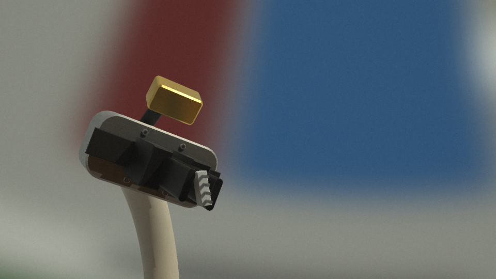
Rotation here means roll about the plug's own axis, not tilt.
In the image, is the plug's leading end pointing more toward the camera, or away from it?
toward
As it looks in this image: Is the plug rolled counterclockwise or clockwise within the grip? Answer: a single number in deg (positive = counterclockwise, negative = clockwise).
28.3
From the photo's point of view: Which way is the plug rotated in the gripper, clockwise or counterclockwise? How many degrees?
counterclockwise, 28.3 degrees
